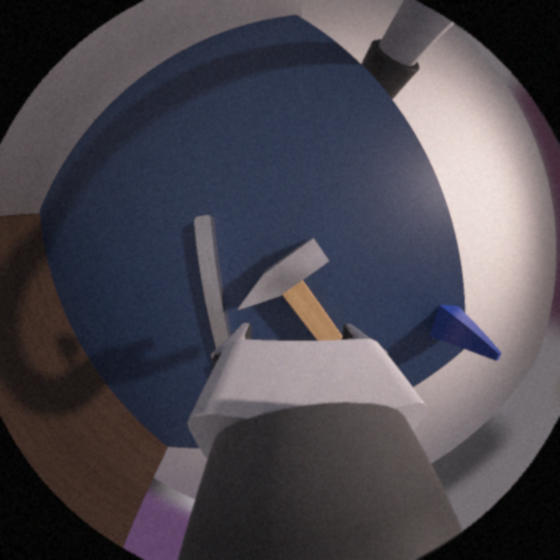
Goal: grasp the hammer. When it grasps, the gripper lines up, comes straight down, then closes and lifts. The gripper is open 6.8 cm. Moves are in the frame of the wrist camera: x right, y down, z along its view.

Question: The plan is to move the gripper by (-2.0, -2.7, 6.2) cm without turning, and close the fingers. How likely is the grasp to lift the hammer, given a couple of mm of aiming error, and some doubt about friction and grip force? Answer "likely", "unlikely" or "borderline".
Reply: unlikely

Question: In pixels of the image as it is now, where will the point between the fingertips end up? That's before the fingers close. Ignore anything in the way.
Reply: (273, 291)

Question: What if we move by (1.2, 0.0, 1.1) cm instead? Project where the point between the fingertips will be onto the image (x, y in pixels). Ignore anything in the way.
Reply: (311, 329)

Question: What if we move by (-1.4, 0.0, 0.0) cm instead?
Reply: (278, 334)

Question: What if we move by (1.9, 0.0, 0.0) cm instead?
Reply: (323, 333)

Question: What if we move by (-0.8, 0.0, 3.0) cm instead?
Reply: (286, 324)

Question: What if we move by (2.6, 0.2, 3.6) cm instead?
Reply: (322, 324)

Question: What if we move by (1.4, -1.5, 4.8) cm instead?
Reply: (308, 305)

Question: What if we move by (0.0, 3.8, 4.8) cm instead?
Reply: (292, 356)

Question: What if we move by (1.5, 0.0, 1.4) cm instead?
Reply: (315, 328)
